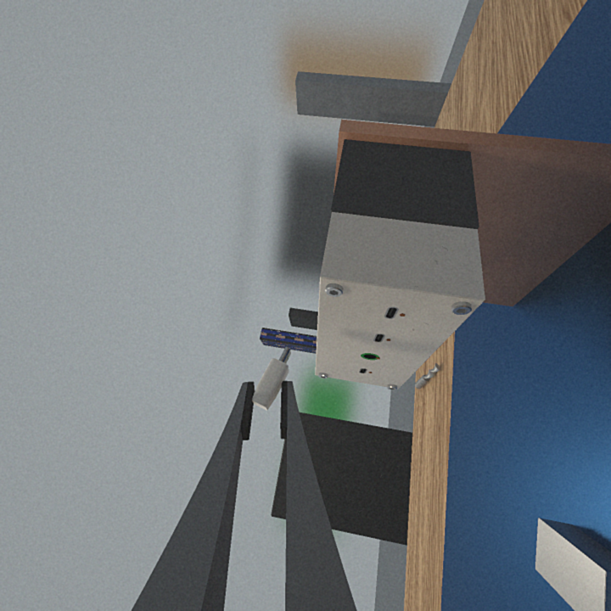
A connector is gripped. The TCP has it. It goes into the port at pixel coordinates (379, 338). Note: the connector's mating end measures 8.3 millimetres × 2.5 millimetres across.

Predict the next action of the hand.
Tilt the connector's rear end 15° right, pivoting on its leading end. Roll it 2° counterclockwise, as seen from its rear end. Move the connector 39 mm right and 5 mm farther from the camera. Then push it straight in.
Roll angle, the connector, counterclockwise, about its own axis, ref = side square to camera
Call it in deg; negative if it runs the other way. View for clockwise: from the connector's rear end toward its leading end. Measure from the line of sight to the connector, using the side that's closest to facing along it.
+10
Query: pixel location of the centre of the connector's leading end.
(288, 350)
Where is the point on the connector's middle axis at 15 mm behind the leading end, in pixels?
(272, 381)
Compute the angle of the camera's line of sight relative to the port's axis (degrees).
66
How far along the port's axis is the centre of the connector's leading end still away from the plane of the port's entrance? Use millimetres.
14 mm
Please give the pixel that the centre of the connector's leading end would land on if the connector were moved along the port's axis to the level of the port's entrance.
(294, 320)
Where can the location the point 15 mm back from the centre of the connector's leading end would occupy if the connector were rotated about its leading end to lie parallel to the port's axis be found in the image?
(281, 384)
